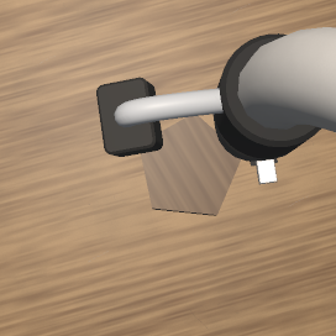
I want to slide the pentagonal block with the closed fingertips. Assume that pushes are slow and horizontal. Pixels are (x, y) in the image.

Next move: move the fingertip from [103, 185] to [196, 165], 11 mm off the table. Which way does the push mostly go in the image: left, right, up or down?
right

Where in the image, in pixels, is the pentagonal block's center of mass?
[188, 168]

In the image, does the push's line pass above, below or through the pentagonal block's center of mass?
Through it

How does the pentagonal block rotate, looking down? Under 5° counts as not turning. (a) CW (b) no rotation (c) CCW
b
